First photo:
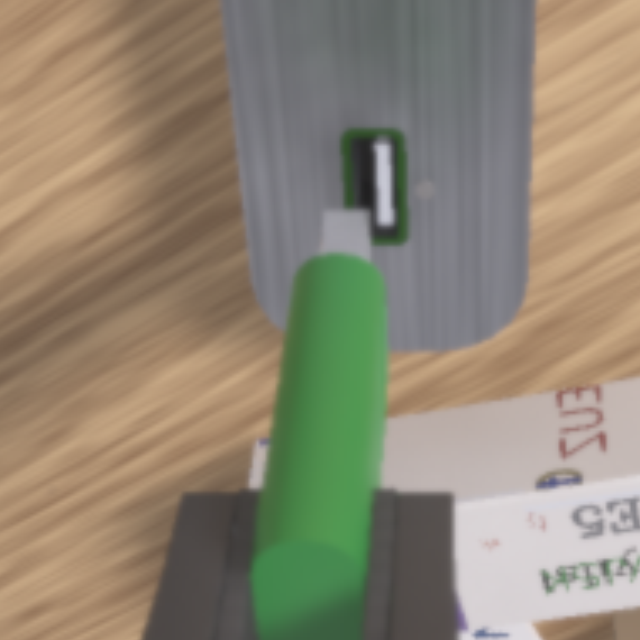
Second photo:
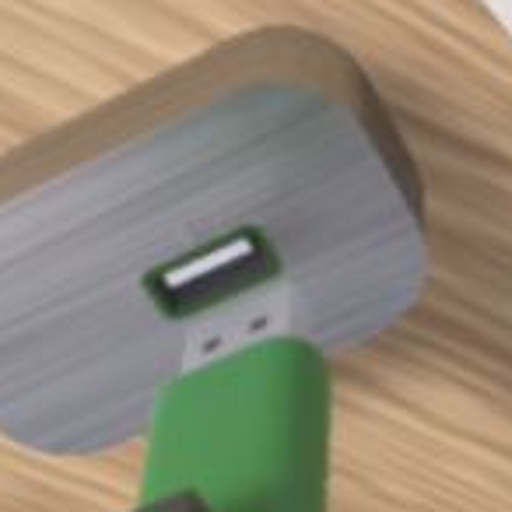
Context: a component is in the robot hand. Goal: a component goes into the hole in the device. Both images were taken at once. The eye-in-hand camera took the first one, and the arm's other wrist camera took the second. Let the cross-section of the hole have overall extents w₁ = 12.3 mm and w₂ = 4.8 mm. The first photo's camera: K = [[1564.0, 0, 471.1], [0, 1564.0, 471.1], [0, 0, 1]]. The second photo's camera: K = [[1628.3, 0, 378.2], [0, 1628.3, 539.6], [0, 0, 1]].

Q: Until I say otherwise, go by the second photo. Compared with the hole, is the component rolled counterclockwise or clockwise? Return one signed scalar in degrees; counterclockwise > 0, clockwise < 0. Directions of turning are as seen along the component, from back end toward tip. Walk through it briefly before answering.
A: Across its tip, its midline runs from [198, 342] to [302, 296]
Matched to the hole, that would run from [198, 342] to [302, 296]
So it's rolled about 0°
Answer: 0

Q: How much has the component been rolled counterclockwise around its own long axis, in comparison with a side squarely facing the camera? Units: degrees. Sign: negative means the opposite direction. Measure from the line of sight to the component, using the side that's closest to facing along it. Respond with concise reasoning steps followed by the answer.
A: Across its tip, its midline runs from [198, 342] to [302, 296]
Square to the camera, that would run from [190, 312] to [309, 326]
So it's rolled about 35° counterclockwise
Answer: +35

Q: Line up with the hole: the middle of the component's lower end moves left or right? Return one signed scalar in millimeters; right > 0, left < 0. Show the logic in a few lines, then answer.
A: Tip at [250, 319], hole at [211, 273]
Gap along the axis ≈ 7.7 mm
Pushed straight in, it lands at [254, 278]
Its miss has a component of 43.3 px right
Scale that way ≈ 9.73 px/mm
Offset = 43.3 / 9.73 = 4.5 mm
Answer: -4.5
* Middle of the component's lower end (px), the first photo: [349, 258]
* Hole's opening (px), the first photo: [375, 188]
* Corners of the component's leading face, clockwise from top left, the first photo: [324, 208], [368, 208], [373, 305], [331, 305]
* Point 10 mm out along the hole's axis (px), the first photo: [370, 240]
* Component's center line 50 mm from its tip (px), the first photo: [312, 605]
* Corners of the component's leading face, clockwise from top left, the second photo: [187, 326], [291, 278], [313, 313], [210, 359]
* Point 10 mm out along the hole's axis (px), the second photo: [203, 327]
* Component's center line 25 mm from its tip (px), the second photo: [233, 476]
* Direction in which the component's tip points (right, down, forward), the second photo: [0.00, -0.66, 0.75]
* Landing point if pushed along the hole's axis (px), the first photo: [353, 218]
